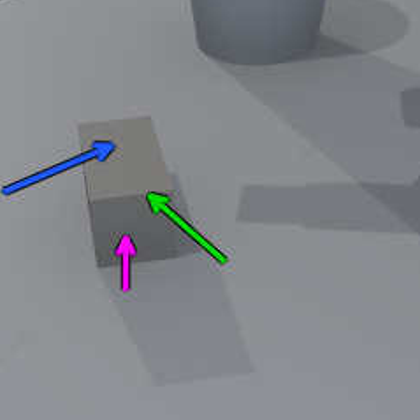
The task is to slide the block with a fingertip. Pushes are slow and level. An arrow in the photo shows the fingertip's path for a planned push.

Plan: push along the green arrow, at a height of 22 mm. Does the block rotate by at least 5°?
No.
